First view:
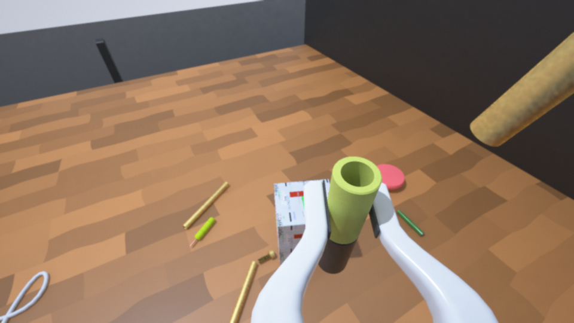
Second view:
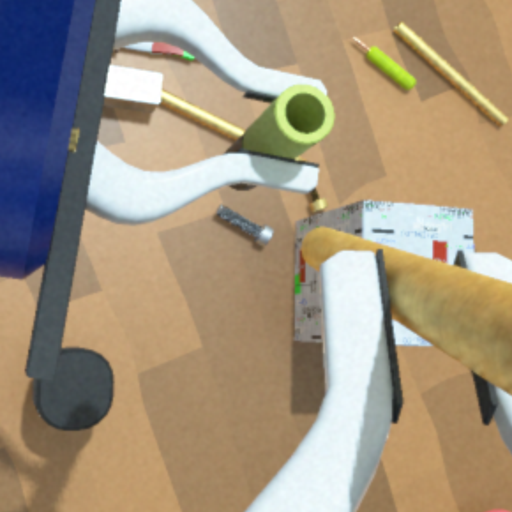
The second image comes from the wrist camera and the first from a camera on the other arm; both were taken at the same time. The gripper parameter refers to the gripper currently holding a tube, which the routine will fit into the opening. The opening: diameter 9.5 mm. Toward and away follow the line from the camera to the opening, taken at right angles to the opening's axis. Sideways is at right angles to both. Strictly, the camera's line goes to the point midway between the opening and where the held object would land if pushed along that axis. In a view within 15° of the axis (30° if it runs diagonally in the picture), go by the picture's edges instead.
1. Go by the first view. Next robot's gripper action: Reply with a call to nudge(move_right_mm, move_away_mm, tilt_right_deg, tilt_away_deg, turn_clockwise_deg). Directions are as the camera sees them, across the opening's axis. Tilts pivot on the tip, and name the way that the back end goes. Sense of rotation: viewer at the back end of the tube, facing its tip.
nudge(-23.6, -20.8, -14, -1, 0)
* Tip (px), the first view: (486, 133)
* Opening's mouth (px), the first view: (357, 173)
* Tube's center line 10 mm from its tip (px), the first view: (521, 104)
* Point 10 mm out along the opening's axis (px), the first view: (364, 148)
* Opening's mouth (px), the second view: (305, 113)
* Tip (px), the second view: (322, 248)
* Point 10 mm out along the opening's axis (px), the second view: (319, 100)
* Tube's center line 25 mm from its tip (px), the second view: (349, 260)
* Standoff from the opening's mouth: 12 mm
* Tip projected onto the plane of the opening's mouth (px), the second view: (303, 254)
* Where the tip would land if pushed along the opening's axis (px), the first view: (462, 164)
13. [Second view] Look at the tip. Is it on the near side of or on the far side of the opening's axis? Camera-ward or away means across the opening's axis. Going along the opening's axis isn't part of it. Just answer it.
Near side
